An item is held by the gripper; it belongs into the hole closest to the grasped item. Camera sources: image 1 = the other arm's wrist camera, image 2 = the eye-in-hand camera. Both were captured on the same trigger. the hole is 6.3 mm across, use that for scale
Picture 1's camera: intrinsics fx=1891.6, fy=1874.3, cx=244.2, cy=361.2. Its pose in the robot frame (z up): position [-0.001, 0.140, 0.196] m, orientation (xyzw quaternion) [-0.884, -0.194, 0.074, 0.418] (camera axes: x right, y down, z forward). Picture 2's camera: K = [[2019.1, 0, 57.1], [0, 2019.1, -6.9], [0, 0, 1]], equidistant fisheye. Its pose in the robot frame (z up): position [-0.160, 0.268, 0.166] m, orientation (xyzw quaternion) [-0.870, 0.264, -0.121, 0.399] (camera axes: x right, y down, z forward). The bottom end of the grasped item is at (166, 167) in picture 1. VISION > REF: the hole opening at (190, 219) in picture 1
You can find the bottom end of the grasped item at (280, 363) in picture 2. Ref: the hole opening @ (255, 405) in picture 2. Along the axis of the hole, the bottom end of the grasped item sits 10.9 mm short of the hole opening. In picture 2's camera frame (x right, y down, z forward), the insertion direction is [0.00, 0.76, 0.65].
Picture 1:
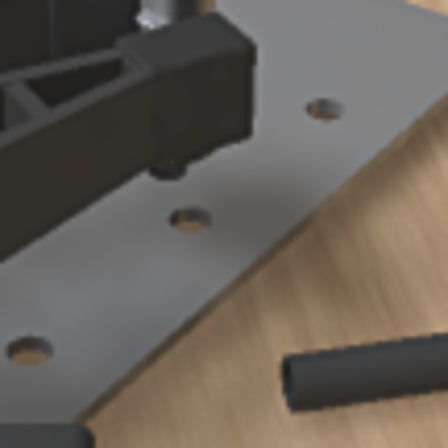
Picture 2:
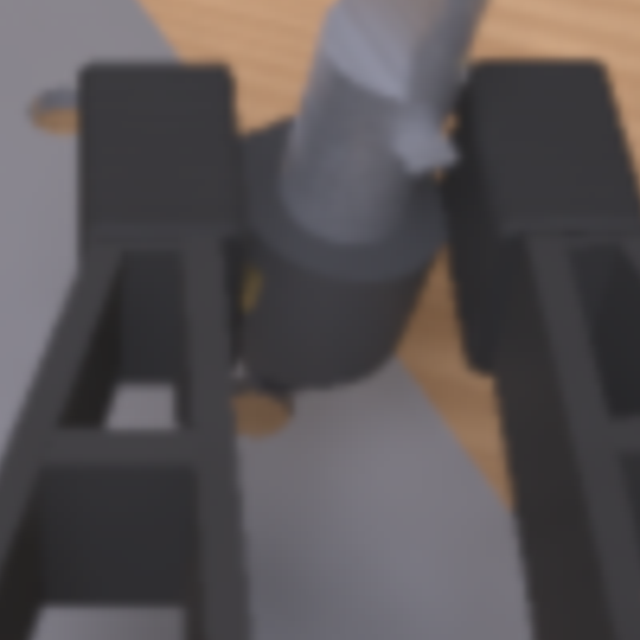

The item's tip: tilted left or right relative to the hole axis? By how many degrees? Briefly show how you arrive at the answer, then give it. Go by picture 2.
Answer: Tip at (280, 363)
30 mm back along its center line: (385, 76)
If it were straight, that would be at (317, 63)
The difference has a component of 68.2 px right
At about 15.85 px/mm, that's 68.2 / 15.85 = 4.3 mm
Its upper end leans asin(4.3 / 30) = 8° that way, so its tip points left
=> Left, 8°

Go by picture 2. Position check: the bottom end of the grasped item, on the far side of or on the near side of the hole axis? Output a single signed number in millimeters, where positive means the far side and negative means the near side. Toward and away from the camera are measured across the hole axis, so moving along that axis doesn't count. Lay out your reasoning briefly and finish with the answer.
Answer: Picture 2: tip at (280, 363), hole at (255, 405)
Picture 1: tip at (166, 167), hole at (190, 219)
Let g be the gap along the axis, d the offset away from picture 2's camera, and s the offset to the right in picture 2
s ≈ 1.5 mm
In picture 2 it looks 3.3 mm out along the axis: 0.61 g + 0.79 d - 0.01 s = 3.3
In picture 1 it looks -3.4 mm across the axis (right is positive): 0.93 d + 0.38 s = -3.4
Solving: g = 11.0 mm, d = -4.3 mm
=> -4.3
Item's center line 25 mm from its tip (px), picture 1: (176, 22)
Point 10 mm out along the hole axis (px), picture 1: (191, 161)
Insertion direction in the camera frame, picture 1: [-0.03, 0.77, 0.64]
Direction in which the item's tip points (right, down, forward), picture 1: [-0.08, 0.67, 0.74]
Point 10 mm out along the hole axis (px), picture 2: (264, 324)
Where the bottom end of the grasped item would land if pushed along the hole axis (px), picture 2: (269, 451)
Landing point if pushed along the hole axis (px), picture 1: (166, 231)

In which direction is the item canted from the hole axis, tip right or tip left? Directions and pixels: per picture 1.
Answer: Left
